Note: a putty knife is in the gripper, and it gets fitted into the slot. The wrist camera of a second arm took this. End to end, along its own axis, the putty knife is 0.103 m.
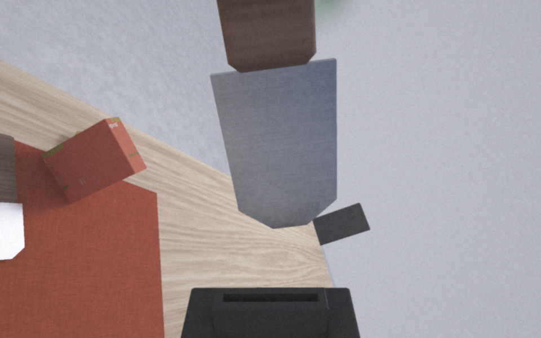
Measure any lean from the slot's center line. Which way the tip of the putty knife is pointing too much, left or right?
It points too much to the right.
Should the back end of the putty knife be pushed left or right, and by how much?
Right, 7°
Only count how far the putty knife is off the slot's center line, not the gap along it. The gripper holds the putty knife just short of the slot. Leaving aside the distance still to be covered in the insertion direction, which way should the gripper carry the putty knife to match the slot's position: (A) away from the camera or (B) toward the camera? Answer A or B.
B
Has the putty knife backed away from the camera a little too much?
Yes
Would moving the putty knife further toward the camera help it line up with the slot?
Yes
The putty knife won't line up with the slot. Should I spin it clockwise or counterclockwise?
Spin it 3° clockwise.
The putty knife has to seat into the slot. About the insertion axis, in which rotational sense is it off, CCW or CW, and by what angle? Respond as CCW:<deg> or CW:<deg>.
CCW:3
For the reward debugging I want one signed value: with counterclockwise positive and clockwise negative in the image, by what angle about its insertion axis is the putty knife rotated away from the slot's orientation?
3°
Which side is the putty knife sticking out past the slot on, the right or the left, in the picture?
right
